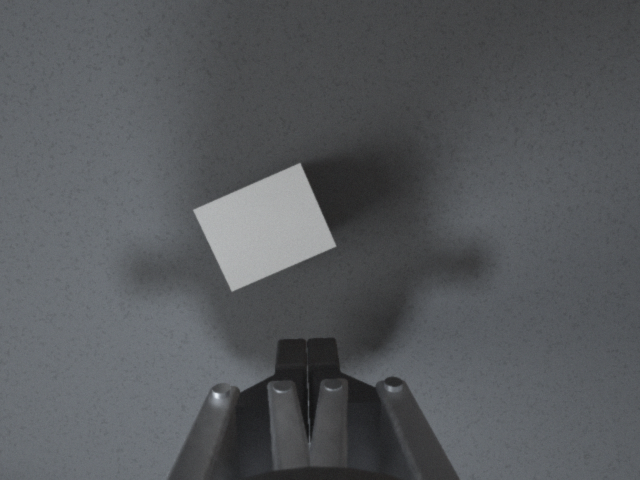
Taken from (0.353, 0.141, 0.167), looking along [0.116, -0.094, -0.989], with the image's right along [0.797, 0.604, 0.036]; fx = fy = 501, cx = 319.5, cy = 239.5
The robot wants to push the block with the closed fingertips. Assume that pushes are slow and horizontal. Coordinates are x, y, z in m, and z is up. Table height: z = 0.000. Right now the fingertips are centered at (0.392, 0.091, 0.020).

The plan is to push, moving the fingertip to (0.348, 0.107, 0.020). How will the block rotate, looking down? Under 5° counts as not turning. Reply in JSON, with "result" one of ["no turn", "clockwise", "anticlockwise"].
{"result": "clockwise"}
